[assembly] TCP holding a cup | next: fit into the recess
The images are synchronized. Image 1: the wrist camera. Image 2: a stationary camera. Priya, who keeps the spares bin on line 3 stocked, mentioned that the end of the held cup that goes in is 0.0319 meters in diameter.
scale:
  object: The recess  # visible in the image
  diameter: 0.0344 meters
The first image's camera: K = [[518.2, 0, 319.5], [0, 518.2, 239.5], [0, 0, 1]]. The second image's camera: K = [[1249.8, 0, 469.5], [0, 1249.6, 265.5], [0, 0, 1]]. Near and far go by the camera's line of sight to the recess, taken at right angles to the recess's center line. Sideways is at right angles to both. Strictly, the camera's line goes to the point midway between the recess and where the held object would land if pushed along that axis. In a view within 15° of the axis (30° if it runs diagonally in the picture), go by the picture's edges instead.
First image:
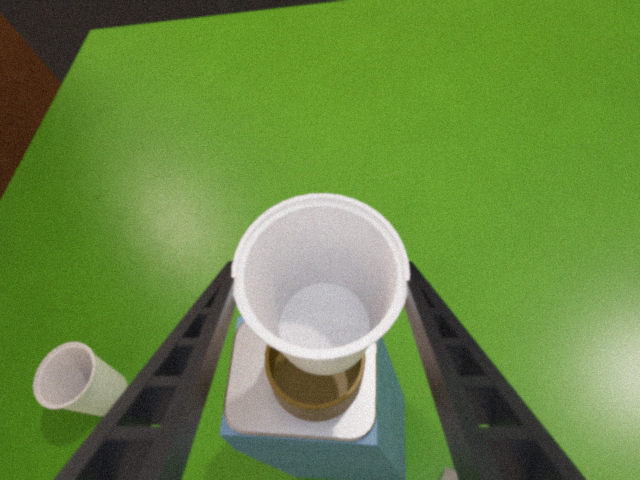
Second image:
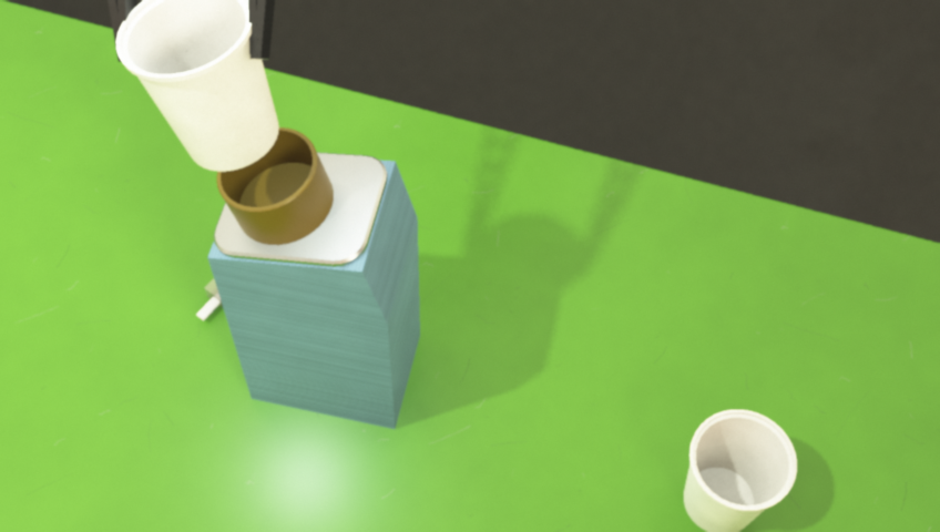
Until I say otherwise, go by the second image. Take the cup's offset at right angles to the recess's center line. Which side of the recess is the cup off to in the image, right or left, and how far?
Left, 4.7 mm
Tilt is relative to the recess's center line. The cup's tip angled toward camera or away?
toward
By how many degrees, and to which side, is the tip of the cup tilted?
3° to the left
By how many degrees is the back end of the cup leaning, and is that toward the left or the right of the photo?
3°, toward the right.
